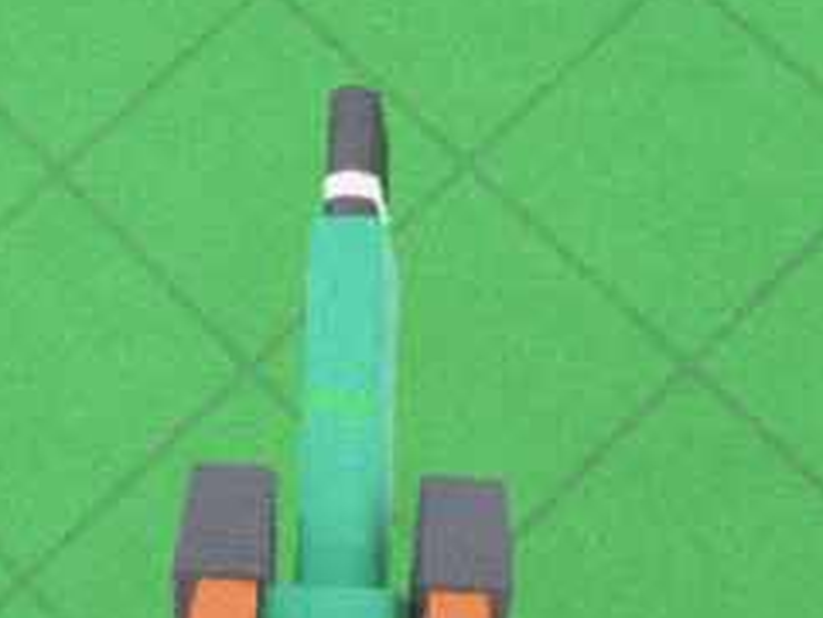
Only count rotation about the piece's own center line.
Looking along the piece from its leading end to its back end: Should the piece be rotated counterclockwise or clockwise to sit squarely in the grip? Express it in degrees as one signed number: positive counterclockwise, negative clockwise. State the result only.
7
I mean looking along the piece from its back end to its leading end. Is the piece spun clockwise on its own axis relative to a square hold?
no
